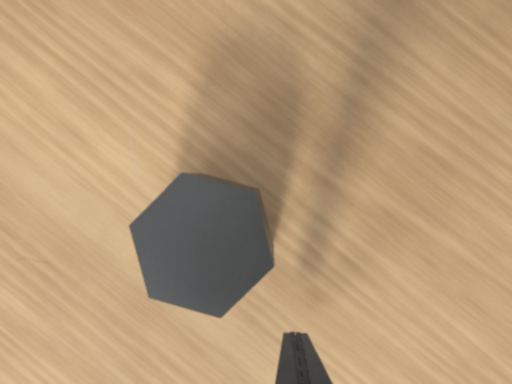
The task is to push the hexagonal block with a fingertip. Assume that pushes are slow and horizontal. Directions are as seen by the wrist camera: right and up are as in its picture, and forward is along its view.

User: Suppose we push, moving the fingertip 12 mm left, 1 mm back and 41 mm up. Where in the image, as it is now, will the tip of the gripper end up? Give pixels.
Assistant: (264, 237)

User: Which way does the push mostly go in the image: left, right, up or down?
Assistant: up

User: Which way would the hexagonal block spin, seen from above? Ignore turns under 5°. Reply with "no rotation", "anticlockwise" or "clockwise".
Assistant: anticlockwise

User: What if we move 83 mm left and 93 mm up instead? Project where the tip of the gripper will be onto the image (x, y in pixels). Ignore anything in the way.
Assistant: (88, 109)

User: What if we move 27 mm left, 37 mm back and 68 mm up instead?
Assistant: (216, 165)
